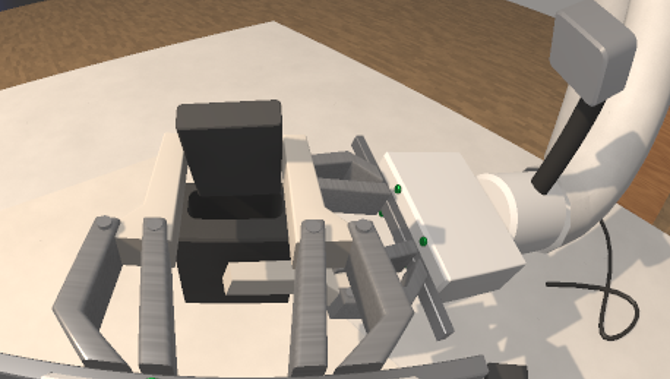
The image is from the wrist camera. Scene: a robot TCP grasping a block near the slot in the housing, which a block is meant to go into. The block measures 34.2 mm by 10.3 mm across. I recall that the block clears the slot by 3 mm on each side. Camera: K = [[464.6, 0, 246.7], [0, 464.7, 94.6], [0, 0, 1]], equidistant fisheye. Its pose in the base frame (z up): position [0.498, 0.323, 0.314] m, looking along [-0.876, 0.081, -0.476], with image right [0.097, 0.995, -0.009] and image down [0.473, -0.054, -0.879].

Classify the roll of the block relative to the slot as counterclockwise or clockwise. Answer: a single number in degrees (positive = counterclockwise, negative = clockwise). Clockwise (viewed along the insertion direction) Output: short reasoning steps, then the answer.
Across its leading end, its midline runs from [199, 185] to [280, 182]
Matched to the slot, that would run from [199, 186] to [279, 182]
So it's rolled about 0°
Answer: 0
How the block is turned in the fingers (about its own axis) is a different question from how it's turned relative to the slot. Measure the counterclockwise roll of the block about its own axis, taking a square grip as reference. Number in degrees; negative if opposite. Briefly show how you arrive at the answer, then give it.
Across its leading end, its midline runs from [199, 185] to [280, 182]
Square in the fingers, that would run from [199, 185] to [280, 183]
So it's rolled about 1° counterclockwise
Answer: +1
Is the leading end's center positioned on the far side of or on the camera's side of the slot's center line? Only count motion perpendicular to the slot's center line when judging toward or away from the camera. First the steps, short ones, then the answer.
Leading end at [239, 184], slot at [235, 204]
Gap along the axis ≈ 10.0 mm
Pushed straight in, it lands at [239, 200]
Its miss has a component of 3.9 px away from the camera
Scale that way ≈ 1.8 px/mm
Offset = 3.9 / 1.8 = 2.2 mm
Answer: Far side
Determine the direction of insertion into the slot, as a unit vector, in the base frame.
[-0.16, 0.00, -0.99]
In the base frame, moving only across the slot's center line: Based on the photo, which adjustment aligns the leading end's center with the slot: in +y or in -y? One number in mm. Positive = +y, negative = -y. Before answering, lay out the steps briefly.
Move right ≈ -1.9 mm, along [0.07, 1.00, -0.01]
Move away from the camera ≈ -2.2 mm, along [-0.98, 0.07, 0.16]
y: -1.9 × 1.0 + -2.2 × 0.07 = -2.1 mm
Answer: -2.1
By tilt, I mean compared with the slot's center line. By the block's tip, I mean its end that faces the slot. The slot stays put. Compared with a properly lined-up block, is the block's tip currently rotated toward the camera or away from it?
The tip is rotated 15° away from the camera.
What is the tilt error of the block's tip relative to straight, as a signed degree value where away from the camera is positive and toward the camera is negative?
+15°
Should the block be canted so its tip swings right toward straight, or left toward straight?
Left
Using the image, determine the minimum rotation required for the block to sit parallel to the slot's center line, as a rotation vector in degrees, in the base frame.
[-5, -15, 1]
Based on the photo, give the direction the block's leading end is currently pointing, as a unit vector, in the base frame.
[-0.40, 0.09, -0.91]
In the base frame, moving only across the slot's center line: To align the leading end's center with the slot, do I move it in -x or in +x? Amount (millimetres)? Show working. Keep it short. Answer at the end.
Move right ≈ -1.9 mm, along [0.07, 1.00, -0.01]
Move away from the camera ≈ -2.2 mm, along [-0.98, 0.07, 0.16]
x: -1.9 × 0.07 + -2.2 × -0.98 = 2.0 mm
Answer: +x, 2.0 mm
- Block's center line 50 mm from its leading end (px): [228, 115]
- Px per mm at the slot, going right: 2.4
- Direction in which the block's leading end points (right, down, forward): [0.06, 0.60, 0.80]
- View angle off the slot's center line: 39°
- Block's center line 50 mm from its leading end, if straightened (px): [238, 86]
